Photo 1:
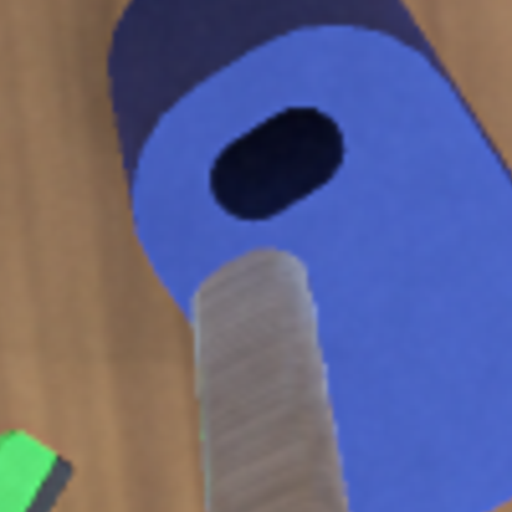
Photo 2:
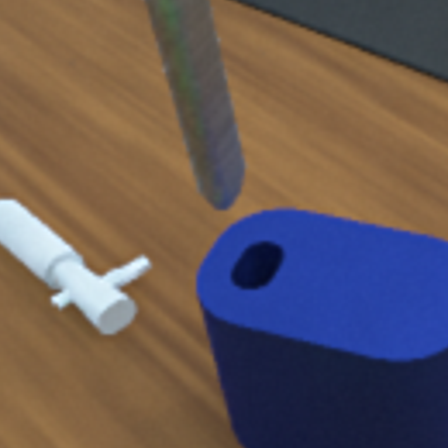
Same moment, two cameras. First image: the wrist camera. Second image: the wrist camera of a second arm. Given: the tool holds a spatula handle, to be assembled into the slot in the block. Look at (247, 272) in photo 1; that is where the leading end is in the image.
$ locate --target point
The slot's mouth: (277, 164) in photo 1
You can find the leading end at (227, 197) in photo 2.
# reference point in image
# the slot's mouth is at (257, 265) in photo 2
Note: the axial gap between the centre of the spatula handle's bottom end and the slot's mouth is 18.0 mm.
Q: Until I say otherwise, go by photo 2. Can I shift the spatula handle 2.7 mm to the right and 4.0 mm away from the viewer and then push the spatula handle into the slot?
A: No. Tilt the spatula handle's tail end 3° away from the viewer, pivoting on its leading end. Roll it 5° anticlockwise, as seen from its tail end. Then make that move, and slide it straight in.
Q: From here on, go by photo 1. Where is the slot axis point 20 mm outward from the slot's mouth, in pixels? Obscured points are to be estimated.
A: (306, 250)
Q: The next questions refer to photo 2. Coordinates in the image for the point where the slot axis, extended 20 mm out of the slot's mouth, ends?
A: (240, 167)
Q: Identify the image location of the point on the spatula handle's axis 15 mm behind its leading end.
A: (206, 115)
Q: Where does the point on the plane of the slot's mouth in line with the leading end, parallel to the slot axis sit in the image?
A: (244, 284)
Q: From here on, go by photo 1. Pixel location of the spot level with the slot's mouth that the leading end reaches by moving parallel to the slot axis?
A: (225, 194)
